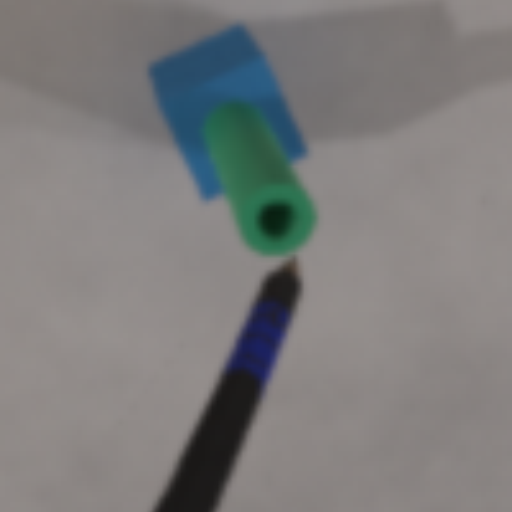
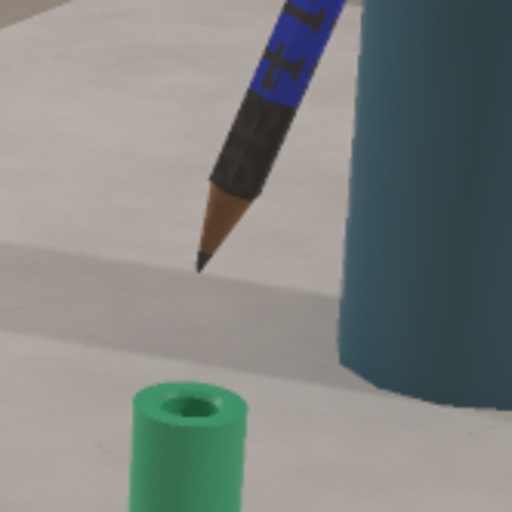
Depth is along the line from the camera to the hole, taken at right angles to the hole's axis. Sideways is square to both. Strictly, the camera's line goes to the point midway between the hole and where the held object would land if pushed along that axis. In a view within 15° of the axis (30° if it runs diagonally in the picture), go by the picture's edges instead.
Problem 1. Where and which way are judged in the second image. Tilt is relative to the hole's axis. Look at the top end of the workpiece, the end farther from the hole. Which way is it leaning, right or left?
Right

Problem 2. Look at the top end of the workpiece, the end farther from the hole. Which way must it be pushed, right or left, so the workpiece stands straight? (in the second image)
Left

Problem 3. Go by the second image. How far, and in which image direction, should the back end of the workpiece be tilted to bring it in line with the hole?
19° to the left

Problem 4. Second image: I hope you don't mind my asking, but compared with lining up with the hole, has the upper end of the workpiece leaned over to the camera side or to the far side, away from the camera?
Camera side

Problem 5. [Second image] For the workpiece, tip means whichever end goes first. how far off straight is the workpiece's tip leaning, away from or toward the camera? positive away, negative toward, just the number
+3°
